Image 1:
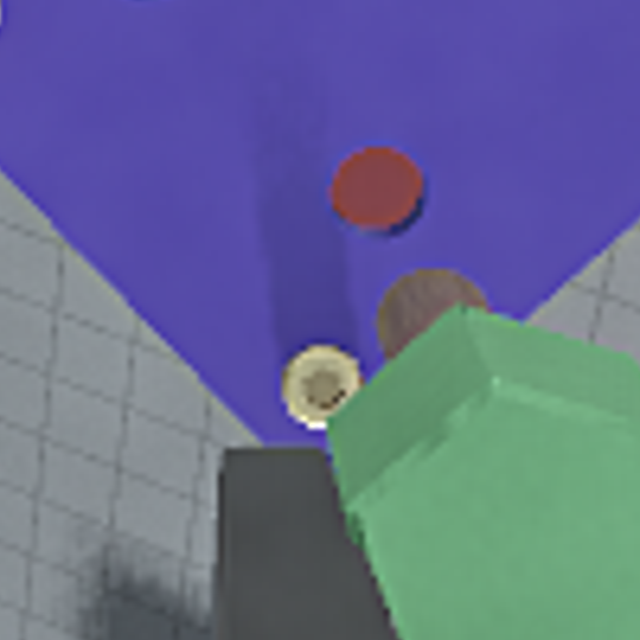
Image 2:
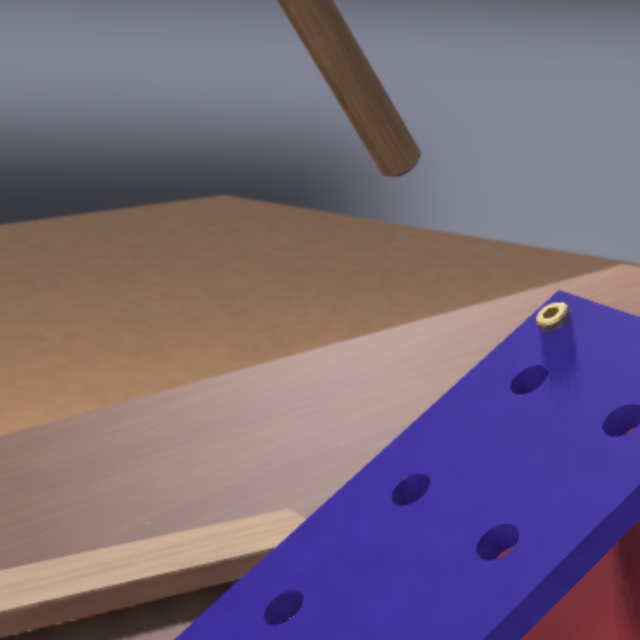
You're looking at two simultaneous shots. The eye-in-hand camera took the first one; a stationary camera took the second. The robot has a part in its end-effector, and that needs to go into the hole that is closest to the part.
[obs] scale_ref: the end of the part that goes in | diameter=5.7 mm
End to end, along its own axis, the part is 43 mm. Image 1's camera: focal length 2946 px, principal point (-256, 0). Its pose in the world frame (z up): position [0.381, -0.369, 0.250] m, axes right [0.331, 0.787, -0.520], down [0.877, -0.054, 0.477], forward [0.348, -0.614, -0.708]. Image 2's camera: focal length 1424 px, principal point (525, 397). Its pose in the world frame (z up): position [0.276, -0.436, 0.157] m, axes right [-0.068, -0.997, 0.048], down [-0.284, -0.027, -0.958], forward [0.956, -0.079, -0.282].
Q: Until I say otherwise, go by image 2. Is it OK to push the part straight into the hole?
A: Yes. It's lined up and straight, so guide it straight in.
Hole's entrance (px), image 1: (378, 193)
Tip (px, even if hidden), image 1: (432, 320)
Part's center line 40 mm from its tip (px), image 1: (529, 548)
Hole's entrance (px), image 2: (529, 379)
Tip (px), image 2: (403, 167)
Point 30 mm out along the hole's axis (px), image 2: (430, 212)
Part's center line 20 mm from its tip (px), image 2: (324, 32)
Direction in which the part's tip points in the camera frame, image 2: [0.43, 0.72, 0.55]
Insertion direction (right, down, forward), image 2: [0.43, 0.71, 0.55]
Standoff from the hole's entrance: 37.2 mm
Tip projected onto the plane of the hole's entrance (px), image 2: (529, 379)
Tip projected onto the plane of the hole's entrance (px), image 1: (378, 194)
